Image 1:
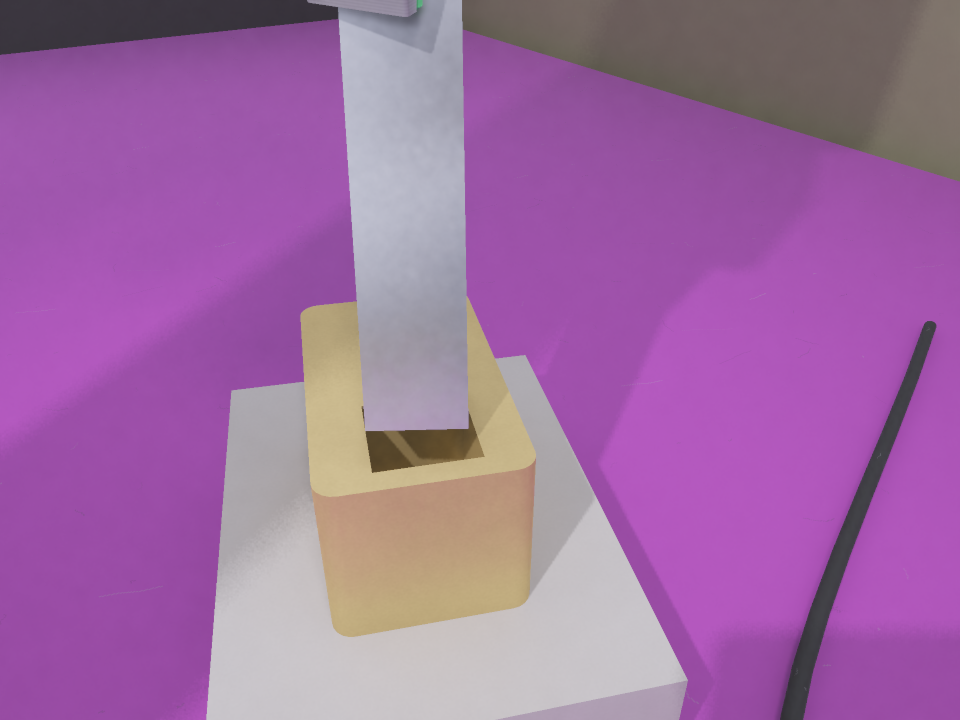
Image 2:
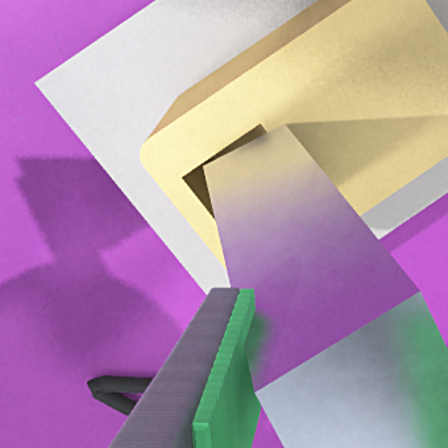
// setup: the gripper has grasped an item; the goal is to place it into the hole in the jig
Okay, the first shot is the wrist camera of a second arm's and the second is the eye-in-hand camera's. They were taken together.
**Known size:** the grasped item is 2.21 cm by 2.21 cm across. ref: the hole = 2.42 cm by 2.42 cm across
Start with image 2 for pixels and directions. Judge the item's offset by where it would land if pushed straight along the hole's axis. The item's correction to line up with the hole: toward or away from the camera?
Away

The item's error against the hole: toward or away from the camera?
Toward

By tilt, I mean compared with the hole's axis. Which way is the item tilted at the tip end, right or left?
Left

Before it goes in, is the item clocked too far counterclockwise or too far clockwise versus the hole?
clockwise

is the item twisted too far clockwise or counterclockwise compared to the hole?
clockwise

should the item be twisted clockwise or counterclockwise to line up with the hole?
counterclockwise

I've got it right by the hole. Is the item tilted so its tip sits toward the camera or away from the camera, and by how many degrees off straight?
Tip away from the camera, 8°

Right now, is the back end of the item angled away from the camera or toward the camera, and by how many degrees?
Toward the camera, 8 degrees

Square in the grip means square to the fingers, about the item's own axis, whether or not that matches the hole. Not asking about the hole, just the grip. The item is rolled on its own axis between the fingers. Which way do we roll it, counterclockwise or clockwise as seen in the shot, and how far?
Clockwise, 24°

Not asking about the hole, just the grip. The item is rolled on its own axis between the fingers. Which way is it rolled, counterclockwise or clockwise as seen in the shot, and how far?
Counterclockwise, 24°

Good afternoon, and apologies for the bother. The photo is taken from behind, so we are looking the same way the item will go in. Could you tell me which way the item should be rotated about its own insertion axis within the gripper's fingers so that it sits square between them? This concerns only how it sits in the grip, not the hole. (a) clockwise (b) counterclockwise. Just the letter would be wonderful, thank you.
a

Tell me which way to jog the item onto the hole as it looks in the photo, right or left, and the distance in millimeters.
Left, 3 millimeters
